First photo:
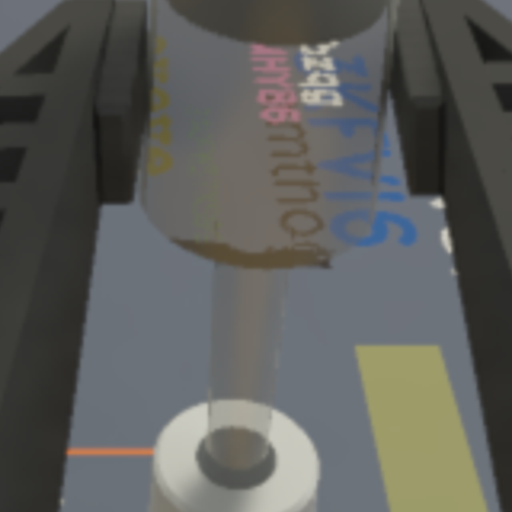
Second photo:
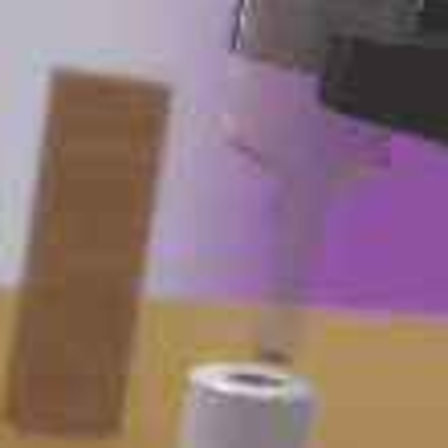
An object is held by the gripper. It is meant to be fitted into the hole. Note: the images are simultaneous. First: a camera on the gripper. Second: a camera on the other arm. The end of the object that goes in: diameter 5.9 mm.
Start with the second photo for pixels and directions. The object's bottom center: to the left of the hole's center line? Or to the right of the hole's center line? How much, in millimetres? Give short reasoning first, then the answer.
Bottom at (272, 357), hole at (253, 379)
Gap along the axis ≈ 2.5 mm
Pushed straight in, it lands at (268, 380)
Its miss has a component of 14.5 px to the right
Scale that way ≈ 9.63 px/mm
Offset = 14.5 / 9.63 = 1.5 mm
Answer: right, 1.5 mm
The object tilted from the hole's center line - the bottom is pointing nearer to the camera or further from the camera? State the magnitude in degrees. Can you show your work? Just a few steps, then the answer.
If it were straight, the object would be seen about 79° from end-on
It's seen about 78° from end-on
Its top leans 79 - 78 = 1° nearer to the camera, so its bottom points further from the camera
Answer: further, 1°
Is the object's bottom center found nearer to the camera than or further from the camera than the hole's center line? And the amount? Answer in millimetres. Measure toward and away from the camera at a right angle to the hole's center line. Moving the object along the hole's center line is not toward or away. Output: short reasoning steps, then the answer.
The second photo: bottom at (272, 357), hole at (253, 379)
The first photo: bottom at (237, 445), hole at (236, 457)
Let g be the gap along the axis, d the offset away from the second photo's camera, and s the offset to the right in the second photo
s ≈ 1.5 mm
In the second photo it looks 2.6 mm out along the axis: 0.98 g + 0.21 d = 2.6
In the first photo it looks 0.0 mm across the axis (right is positive): 0.94 d - 0.35 s = 0.0
Solving: g = 2.5 mm, d = 0.6 mm
Answer: further, 0.6 mm
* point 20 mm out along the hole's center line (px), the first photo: (256, 231)
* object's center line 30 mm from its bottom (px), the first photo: (265, 92)
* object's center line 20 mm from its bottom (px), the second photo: (304, 168)
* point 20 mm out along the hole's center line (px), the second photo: (285, 190)
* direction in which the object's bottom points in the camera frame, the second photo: [-0.17, 0.98, 0.14]
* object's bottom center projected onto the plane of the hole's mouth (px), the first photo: (234, 473)
